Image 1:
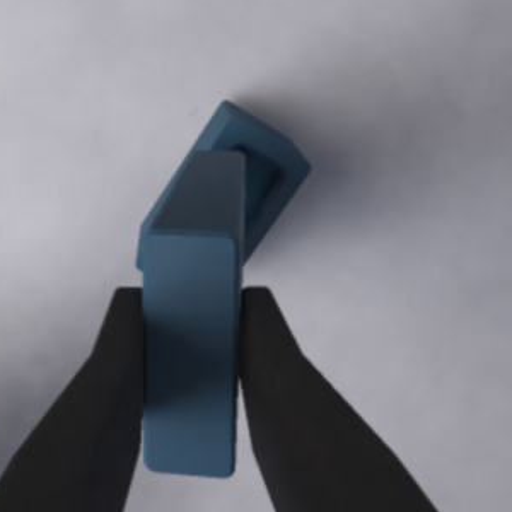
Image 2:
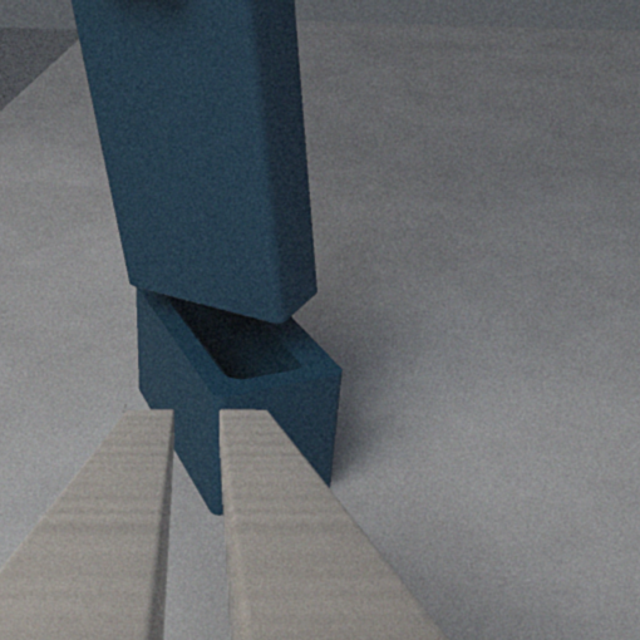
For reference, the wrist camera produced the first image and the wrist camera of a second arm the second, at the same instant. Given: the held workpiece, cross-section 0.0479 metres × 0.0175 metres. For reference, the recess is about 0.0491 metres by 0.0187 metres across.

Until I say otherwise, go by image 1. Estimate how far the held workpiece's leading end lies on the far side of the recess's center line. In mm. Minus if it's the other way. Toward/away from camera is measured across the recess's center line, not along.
-2.2

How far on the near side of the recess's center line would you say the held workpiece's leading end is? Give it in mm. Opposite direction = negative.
2.2

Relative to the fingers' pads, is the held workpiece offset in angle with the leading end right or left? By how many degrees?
7° right

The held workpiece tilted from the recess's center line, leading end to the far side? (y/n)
Yes

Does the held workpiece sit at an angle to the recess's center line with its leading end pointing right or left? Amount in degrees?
6° right

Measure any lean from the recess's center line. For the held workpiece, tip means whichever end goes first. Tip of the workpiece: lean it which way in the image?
Left

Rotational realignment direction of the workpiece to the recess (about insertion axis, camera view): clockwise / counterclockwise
clockwise

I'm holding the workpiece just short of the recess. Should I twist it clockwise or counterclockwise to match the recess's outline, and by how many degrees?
Clockwise, 32 degrees.

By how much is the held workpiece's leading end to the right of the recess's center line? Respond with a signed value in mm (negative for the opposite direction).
-2.1

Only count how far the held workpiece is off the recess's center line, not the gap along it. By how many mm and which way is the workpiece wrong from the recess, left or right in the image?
2.1 mm left
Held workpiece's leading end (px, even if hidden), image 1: (216, 223)
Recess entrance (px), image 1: (221, 217)
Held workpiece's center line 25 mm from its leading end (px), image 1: (211, 248)
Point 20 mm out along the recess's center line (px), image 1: (226, 240)
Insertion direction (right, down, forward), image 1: [0.00, -0.22, 0.98]
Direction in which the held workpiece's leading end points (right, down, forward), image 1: [0.13, -0.13, 0.98]
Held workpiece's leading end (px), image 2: (220, 289)
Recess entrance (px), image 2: (230, 323)
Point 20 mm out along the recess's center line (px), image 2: (232, 251)
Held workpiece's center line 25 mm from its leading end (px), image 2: (206, 196)
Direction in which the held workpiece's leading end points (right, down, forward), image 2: [0.14, 0.82, 0.55]
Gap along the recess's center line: 10.1 mm
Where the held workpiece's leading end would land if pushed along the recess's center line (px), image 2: (219, 325)
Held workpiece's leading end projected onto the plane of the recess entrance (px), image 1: (214, 212)

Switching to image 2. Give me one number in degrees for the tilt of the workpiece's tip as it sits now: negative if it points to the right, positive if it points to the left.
-8°

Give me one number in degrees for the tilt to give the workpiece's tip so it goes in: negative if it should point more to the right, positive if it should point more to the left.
+8°
